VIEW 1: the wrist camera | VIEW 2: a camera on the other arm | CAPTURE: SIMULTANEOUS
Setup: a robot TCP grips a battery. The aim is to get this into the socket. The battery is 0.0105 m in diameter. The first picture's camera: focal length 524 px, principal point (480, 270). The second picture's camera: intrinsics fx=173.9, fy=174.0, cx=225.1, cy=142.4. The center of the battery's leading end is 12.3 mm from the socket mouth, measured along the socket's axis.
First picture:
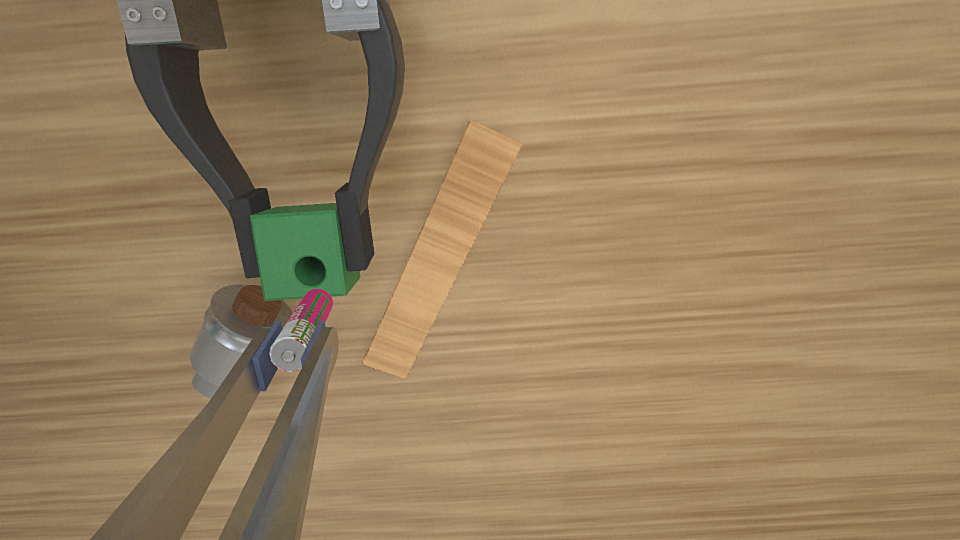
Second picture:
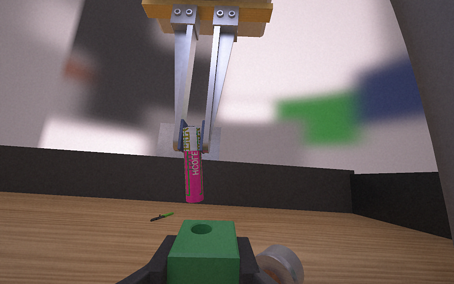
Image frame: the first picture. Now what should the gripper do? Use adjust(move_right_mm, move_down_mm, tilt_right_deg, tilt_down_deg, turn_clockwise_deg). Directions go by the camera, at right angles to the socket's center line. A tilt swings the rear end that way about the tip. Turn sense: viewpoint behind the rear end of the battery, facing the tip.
adjust(-6.0, -8.2, -5, -2, 0)

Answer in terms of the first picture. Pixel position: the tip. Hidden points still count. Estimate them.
(318, 302)

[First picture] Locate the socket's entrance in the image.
(309, 271)

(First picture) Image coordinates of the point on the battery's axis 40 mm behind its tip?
(292, 349)

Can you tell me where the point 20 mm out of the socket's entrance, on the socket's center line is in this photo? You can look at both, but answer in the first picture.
(292, 286)

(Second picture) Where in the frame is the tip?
(194, 200)

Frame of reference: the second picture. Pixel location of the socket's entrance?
(201, 227)

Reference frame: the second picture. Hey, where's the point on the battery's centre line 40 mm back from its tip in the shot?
(191, 134)

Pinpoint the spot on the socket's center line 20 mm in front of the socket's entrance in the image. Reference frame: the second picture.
(203, 192)

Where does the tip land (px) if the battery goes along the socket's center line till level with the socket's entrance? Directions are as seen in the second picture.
(194, 220)

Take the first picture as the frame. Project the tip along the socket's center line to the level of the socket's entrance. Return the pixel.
(327, 292)
